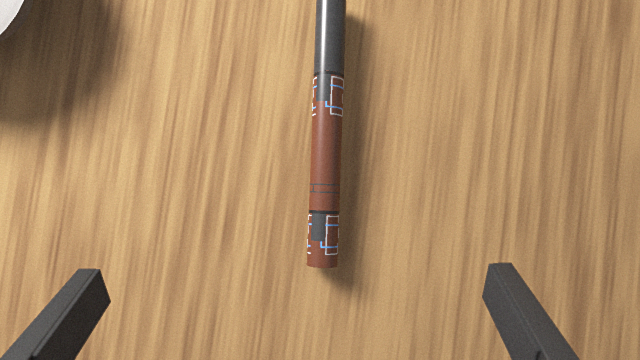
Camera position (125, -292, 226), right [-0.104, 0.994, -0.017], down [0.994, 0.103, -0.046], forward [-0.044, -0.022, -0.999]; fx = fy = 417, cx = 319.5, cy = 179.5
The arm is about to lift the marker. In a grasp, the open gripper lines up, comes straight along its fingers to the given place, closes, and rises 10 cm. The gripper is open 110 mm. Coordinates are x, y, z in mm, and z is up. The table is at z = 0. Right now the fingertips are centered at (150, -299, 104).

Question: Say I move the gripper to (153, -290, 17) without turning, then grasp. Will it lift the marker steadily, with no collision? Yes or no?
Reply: No
